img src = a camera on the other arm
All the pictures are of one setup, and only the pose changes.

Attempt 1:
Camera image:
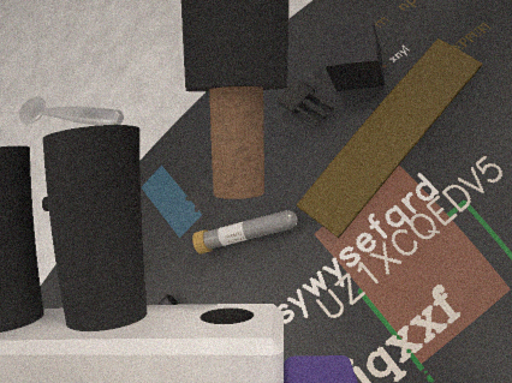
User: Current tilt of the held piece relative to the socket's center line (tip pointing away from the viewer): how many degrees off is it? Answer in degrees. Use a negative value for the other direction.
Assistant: 8
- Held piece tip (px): [239, 194]

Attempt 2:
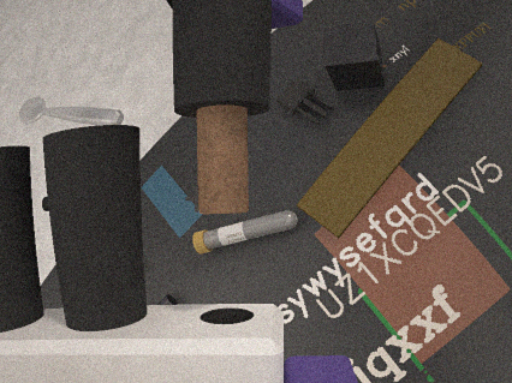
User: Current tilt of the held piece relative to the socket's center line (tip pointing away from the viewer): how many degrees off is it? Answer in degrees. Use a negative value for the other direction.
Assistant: -2
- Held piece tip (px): [223, 212]

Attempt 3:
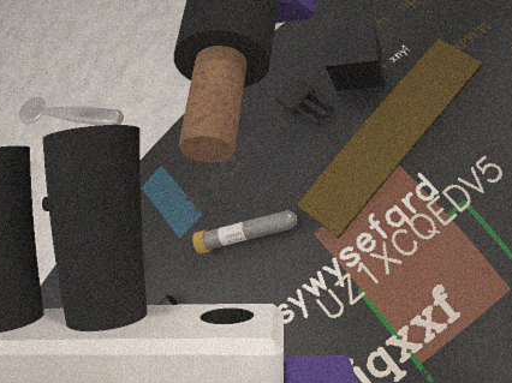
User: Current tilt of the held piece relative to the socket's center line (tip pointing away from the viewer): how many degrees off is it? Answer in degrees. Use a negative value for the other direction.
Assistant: -26
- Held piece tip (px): [206, 150]

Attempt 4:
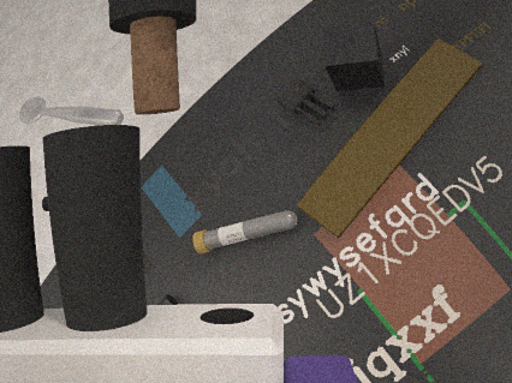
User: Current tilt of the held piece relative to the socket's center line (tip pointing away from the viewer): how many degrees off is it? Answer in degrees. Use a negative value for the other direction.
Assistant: 4
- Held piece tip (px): [157, 111]

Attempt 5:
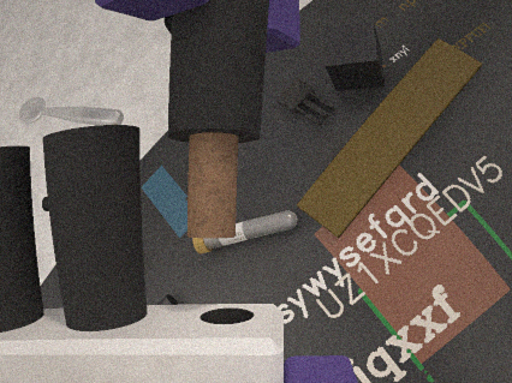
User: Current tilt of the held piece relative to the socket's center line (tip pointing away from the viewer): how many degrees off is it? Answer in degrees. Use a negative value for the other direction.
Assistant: -4
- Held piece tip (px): [211, 236]

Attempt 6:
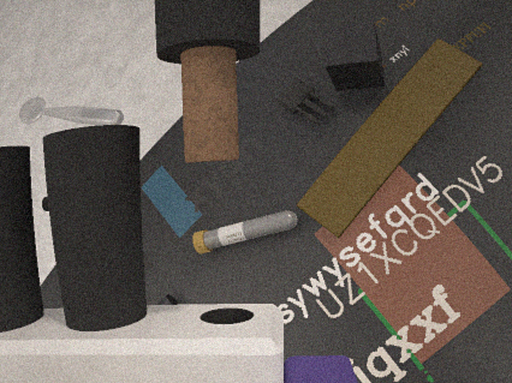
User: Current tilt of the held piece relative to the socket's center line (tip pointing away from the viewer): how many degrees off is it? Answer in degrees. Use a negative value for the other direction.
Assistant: 2
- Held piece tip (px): [212, 160]

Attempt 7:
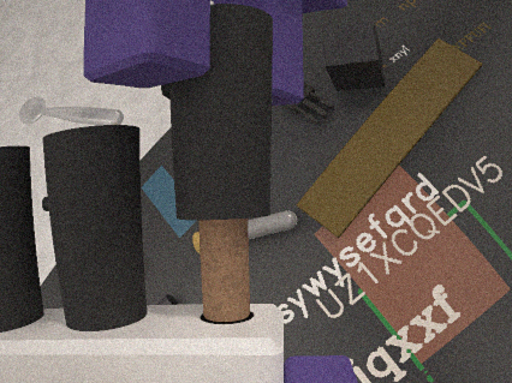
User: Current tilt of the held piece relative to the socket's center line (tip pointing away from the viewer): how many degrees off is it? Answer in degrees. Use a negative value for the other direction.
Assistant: 0
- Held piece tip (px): [226, 314]

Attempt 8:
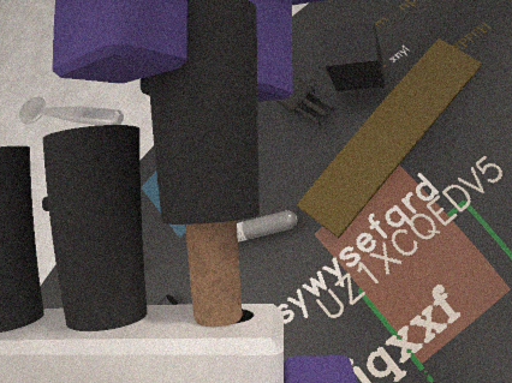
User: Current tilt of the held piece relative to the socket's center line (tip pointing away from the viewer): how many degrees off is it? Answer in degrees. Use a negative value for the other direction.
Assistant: 2
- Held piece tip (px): [218, 318]
